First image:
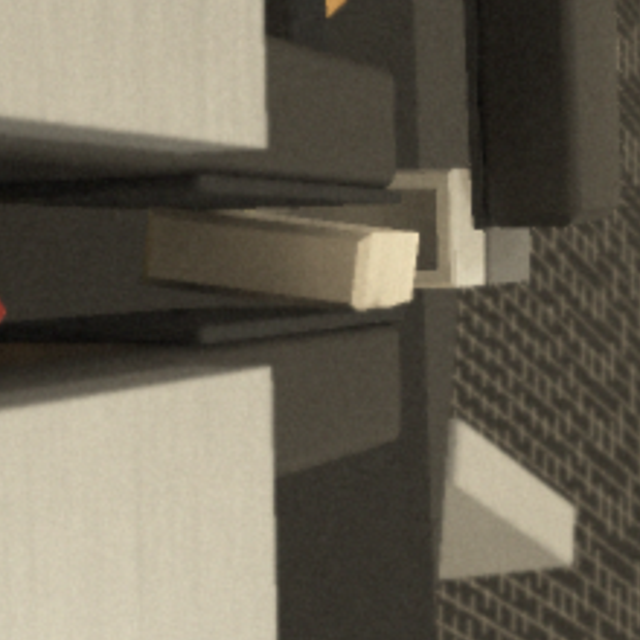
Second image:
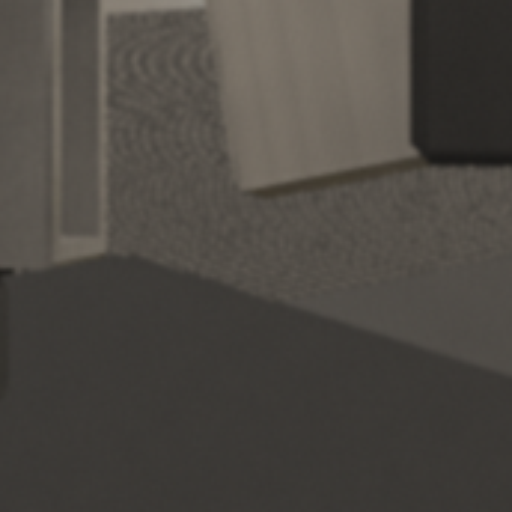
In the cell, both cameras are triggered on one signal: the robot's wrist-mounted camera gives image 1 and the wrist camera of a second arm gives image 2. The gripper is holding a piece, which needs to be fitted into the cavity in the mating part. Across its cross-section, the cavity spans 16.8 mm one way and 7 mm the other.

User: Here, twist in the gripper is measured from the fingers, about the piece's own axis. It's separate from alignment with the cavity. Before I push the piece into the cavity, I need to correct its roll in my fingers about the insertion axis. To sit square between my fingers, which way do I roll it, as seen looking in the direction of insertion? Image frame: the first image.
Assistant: Counterclockwise
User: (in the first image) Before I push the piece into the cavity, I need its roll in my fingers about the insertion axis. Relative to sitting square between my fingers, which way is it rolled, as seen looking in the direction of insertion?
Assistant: Clockwise
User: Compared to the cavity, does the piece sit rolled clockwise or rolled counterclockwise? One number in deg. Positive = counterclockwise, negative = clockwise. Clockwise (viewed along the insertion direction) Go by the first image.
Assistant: -8
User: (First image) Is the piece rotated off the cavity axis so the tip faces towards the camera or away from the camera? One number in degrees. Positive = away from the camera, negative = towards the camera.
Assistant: 12
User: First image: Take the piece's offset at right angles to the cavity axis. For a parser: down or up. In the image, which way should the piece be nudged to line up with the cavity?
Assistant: up
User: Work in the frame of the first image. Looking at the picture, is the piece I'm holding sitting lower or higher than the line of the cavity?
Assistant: lower
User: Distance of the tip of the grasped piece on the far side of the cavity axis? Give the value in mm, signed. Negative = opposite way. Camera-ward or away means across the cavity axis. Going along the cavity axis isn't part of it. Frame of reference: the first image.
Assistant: -2
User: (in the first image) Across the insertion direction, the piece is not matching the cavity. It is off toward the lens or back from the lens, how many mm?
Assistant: Toward the lens, 2 mm.
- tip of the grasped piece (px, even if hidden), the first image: (323, 254)
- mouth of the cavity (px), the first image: (344, 230)
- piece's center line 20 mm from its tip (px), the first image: (266, 258)
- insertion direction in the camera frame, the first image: [0.39, -0.04, 0.92]
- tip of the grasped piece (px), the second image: (227, 82)
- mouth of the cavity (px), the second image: (80, 114)
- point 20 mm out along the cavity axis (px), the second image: (385, 114)
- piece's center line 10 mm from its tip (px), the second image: (379, 47)
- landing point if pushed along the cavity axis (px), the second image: (91, 84)
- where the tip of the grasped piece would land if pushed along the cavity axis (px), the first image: (367, 252)
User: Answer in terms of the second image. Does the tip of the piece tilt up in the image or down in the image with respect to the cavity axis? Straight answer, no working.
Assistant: down
